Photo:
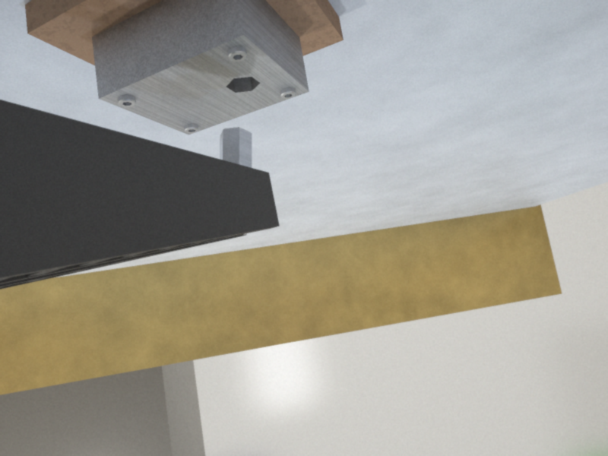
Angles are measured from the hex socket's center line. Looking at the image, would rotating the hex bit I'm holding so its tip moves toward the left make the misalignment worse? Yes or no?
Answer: No

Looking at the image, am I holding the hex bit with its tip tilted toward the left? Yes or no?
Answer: No

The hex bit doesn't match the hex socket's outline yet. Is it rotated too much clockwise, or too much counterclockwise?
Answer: It's rotated too much counterclockwise.

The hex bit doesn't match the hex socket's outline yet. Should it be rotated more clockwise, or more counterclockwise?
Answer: It should be rotated more clockwise.

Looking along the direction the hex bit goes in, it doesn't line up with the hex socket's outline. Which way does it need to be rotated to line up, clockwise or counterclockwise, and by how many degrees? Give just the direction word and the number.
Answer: clockwise 15

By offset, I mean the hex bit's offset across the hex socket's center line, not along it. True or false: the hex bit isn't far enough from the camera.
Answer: True

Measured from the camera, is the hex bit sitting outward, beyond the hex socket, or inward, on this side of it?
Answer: Inward

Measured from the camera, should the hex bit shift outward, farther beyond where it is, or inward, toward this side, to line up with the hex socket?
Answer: Outward

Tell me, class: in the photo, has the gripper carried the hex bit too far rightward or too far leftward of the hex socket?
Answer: It has carried it too far leftward.

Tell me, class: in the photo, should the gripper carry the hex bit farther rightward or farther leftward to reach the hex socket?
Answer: It should carry it farther rightward.

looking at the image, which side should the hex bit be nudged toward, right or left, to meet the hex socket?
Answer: right
